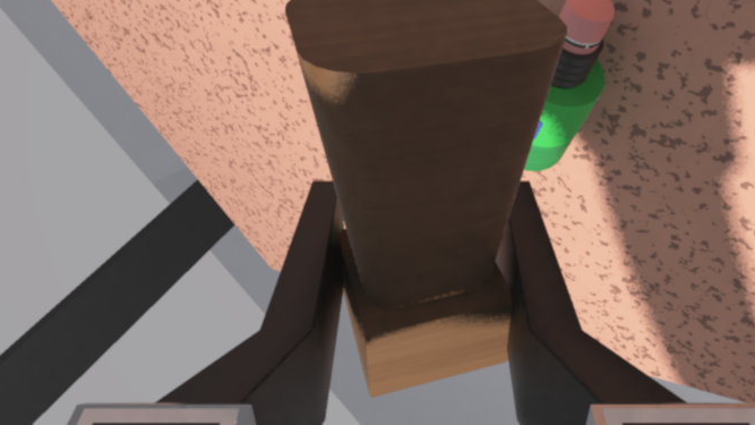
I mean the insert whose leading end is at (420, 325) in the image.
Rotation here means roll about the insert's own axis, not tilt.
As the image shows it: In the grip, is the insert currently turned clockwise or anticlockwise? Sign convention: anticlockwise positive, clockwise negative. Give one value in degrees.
+16.6

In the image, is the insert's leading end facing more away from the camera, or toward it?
Away
